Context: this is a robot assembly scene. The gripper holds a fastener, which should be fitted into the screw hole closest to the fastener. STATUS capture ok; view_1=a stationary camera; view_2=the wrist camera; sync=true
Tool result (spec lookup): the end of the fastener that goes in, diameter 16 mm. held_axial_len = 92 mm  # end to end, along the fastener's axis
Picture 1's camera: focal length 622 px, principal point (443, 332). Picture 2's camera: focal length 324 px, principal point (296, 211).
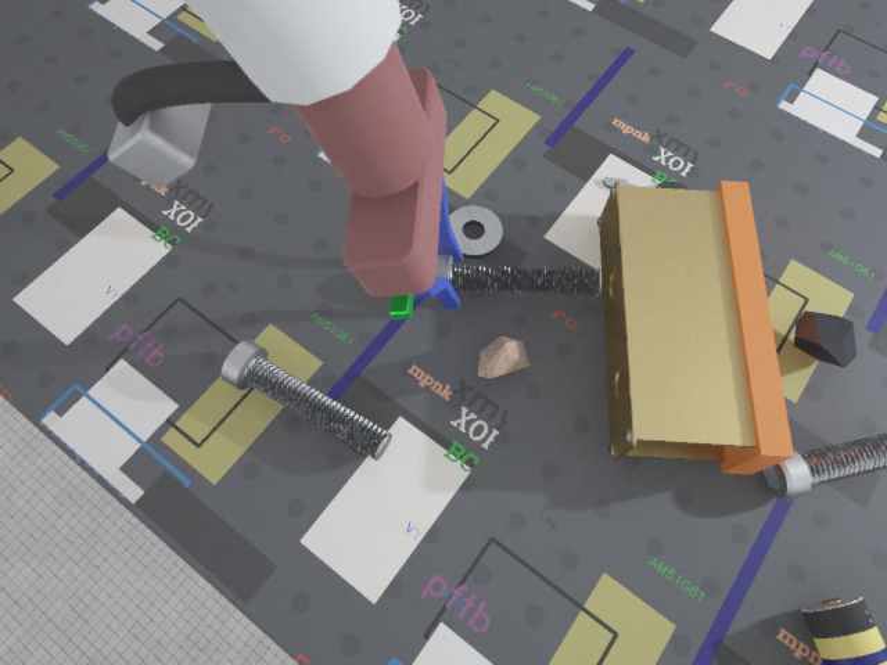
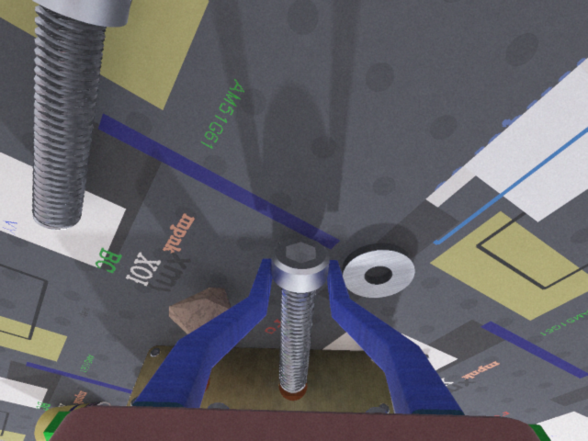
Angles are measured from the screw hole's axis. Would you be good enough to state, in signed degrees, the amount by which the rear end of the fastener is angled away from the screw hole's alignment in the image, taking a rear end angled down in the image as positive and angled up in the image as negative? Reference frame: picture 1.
+1.6°

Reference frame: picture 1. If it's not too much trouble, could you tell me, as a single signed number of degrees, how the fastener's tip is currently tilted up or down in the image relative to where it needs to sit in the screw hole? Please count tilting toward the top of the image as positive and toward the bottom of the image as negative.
+1.6°

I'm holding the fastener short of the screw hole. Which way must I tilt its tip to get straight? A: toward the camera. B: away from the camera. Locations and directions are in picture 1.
B
